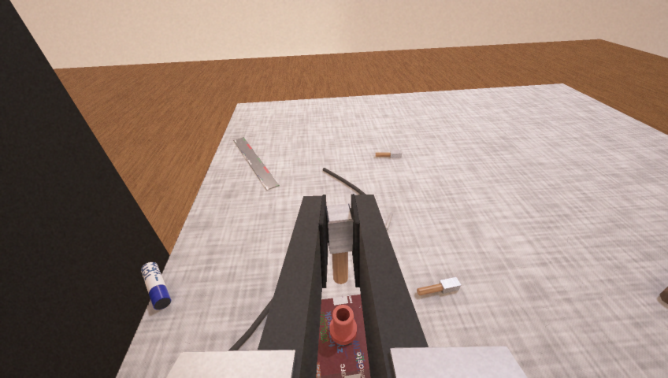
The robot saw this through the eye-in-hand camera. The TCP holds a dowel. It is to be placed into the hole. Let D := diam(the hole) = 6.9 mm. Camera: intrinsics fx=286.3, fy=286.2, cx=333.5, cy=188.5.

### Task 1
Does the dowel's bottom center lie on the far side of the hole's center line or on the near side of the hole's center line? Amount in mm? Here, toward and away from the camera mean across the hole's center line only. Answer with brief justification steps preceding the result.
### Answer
Bottom at (340, 278), hole at (342, 314)
Gap along the axis ≈ 31.9 mm
Pushed straight in, it lands at (341, 314)
Its miss has a component of 0.3 px to the near side
Scale that way ≈ 1.94 px/mm
Offset = 0.3 / 1.94 = 0.2 mm
=> 0.2 mm to the near side
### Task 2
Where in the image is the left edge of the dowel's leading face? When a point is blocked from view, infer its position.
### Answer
(334, 278)
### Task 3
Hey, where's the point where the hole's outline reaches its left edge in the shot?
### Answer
(336, 314)
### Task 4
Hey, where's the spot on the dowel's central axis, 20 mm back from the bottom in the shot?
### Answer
(339, 248)
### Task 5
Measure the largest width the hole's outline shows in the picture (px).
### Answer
14
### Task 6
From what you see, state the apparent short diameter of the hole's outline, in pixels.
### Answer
13
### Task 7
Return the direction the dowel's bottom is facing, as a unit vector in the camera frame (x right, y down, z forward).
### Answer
[0.03, 0.77, 0.63]
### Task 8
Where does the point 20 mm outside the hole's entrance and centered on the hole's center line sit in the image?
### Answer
(342, 292)
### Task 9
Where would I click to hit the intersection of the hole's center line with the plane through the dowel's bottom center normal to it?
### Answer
(342, 277)
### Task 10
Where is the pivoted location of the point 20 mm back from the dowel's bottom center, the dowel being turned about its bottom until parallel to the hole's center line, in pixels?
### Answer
(339, 248)
